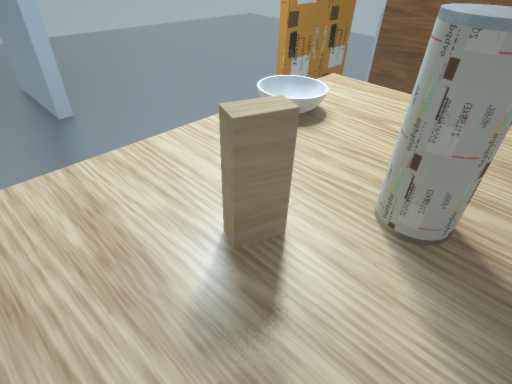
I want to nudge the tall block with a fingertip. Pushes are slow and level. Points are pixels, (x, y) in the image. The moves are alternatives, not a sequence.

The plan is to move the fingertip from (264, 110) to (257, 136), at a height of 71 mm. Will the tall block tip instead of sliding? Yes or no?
Yes

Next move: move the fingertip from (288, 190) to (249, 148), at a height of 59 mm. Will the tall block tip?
Yes.
